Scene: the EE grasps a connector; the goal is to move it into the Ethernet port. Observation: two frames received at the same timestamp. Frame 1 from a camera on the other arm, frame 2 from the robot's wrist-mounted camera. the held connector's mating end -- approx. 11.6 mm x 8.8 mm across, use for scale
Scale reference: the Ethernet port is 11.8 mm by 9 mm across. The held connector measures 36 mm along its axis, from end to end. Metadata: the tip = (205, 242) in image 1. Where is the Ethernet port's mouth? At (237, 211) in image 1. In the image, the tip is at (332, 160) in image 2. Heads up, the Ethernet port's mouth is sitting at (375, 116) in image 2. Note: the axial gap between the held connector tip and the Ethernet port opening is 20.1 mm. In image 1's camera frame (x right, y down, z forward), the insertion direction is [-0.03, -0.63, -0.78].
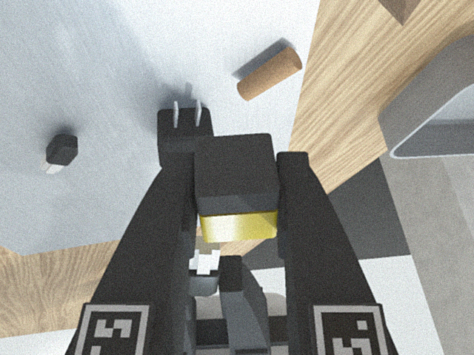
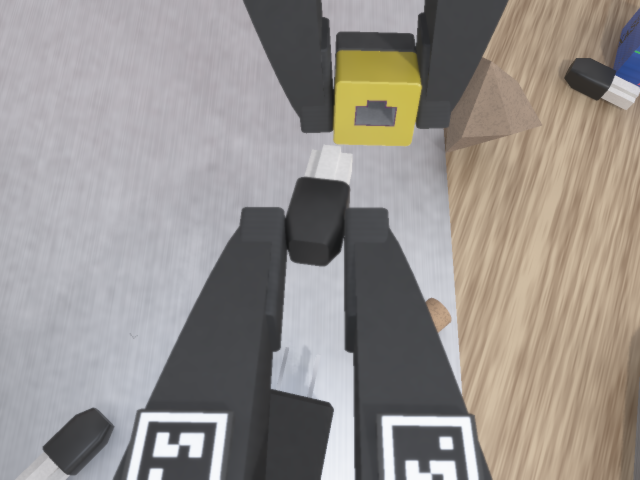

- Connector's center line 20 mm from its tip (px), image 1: (202, 269)
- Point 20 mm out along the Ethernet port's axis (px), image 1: (238, 239)
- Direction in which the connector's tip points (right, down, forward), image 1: [0.12, -0.68, -0.72]
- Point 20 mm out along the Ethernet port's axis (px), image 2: (378, 161)
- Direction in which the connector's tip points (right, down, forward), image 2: [0.17, -0.72, 0.67]
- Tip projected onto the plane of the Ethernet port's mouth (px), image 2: (332, 115)
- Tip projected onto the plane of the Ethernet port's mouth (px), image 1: (200, 213)

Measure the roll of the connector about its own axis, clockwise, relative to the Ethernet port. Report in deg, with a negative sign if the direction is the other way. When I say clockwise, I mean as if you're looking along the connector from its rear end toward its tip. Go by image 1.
-2

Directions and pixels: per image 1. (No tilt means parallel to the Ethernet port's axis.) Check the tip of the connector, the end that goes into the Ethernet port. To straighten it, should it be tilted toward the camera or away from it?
Toward the camera

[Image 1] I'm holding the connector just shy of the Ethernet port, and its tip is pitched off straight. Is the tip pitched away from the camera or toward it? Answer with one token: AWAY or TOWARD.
AWAY

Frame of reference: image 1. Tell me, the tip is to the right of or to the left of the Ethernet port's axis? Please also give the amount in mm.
Left, 13.1 mm

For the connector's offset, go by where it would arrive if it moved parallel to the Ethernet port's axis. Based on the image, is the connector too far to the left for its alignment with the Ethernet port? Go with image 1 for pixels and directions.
Yes

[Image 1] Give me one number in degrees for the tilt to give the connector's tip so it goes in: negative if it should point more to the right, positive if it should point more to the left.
+9°

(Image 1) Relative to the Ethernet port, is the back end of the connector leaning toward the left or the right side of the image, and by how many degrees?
Toward the left side, 9 degrees
